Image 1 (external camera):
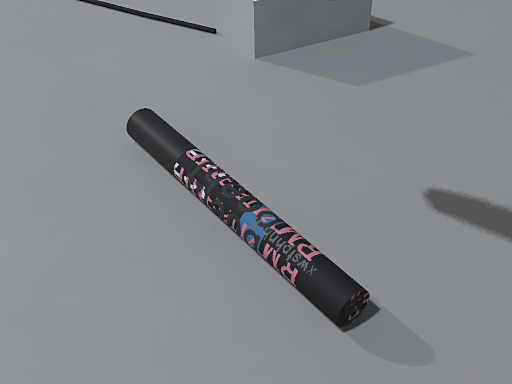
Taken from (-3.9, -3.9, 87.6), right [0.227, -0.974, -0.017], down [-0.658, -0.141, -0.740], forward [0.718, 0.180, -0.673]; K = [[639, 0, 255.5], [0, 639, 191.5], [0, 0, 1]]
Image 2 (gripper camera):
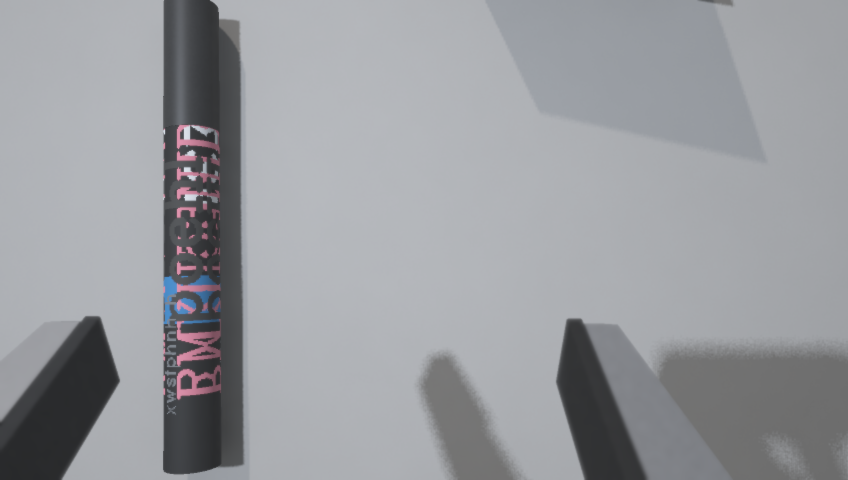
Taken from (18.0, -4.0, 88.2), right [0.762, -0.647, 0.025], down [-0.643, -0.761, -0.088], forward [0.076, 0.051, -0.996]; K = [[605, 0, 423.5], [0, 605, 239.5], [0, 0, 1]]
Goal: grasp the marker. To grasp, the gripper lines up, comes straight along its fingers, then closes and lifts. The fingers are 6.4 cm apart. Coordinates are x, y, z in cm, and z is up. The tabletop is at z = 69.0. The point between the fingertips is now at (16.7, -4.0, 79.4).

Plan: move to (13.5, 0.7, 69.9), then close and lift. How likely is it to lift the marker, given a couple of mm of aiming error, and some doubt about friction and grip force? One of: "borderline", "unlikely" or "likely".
likely

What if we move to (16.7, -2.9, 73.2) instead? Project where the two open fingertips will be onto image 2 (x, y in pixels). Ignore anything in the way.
(208, 292) and (469, 293)

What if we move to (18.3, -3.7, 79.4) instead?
(191, 262) and (631, 265)
